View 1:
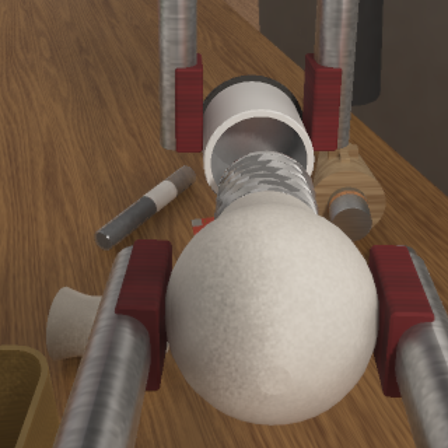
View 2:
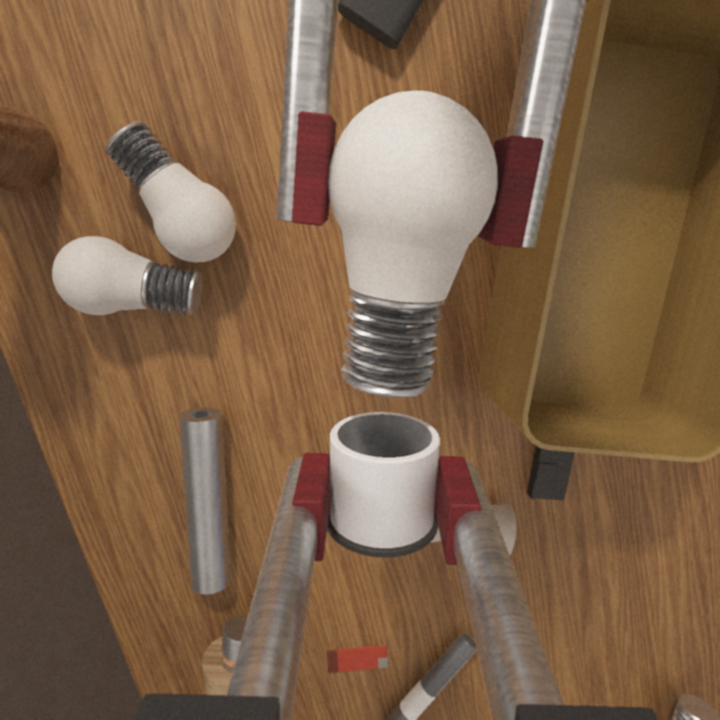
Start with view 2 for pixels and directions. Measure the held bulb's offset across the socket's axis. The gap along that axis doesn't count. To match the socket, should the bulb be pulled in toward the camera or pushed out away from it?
Pulled in
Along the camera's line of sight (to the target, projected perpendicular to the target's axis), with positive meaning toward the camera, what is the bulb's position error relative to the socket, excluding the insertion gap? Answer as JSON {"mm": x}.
{"mm": -2}
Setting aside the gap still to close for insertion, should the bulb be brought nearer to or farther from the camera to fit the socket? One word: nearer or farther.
nearer
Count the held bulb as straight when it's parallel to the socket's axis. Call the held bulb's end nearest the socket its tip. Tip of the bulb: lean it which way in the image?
Right
